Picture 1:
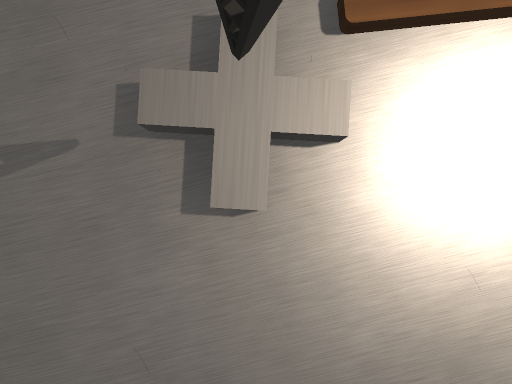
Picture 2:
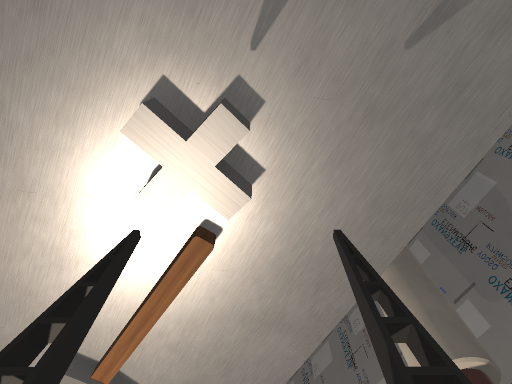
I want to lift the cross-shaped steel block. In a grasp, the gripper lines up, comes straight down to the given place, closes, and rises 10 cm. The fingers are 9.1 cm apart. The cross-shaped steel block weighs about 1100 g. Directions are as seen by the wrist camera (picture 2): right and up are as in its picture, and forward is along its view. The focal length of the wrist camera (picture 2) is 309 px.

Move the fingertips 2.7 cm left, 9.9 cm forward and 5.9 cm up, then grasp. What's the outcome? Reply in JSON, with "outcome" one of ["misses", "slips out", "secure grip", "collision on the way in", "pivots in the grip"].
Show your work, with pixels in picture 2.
Open fingertips: [153, 142] and [268, 141]
Their height above the table: 1.1 cm
Way in: a finger hits the cross-shaped steel block at [142, 150].
Answer: {"outcome": "collision on the way in"}
